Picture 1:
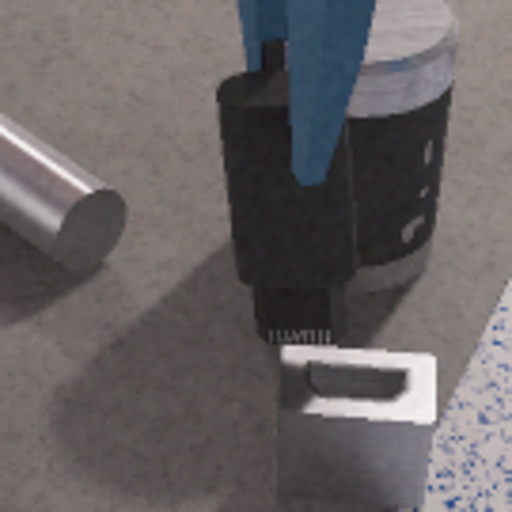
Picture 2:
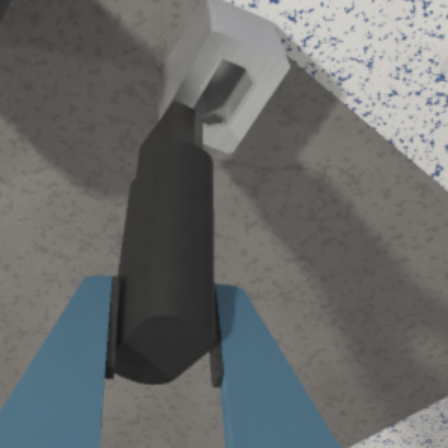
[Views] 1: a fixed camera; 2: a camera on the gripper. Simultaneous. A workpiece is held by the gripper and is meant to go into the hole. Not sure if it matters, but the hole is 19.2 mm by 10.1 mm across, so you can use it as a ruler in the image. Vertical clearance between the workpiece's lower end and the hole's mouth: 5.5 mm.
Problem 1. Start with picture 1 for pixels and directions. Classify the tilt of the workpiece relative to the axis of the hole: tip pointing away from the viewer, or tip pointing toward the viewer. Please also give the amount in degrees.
1 deg toward

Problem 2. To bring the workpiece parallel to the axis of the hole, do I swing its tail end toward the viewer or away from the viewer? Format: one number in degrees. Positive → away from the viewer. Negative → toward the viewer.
-1

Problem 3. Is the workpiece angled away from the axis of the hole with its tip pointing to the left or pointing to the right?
right

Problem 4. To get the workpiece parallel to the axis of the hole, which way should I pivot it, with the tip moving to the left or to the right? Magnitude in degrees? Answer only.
8 deg left

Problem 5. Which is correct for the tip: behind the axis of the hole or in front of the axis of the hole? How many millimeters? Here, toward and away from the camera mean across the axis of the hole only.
8.1 mm behind

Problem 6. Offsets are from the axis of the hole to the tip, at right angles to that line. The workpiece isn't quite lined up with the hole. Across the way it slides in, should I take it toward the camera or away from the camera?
toward
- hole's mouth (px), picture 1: (357, 382)
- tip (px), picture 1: (303, 331)
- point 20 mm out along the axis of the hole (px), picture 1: (365, 303)
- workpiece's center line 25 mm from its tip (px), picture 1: (293, 229)
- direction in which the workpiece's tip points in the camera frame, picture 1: [0.15, 0.79, 0.60]
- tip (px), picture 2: (173, 131)
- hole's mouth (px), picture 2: (222, 95)
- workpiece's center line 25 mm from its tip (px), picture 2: (168, 209)
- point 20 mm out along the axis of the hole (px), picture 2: (231, 144)
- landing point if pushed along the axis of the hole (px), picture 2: (172, 118)
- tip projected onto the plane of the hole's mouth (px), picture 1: (301, 353)

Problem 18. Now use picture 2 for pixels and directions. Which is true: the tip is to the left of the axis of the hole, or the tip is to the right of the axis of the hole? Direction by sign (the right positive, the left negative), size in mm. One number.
-13.4

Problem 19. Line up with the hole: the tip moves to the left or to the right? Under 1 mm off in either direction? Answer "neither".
right
